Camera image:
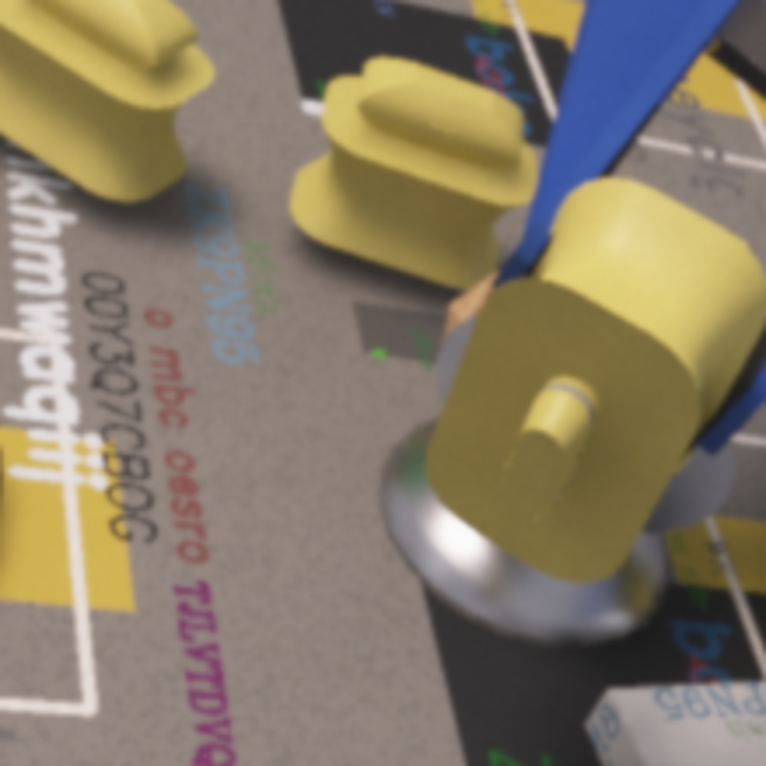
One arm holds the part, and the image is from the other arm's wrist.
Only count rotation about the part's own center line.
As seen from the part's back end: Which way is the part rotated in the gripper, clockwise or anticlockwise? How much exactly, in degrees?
clockwise, 11°
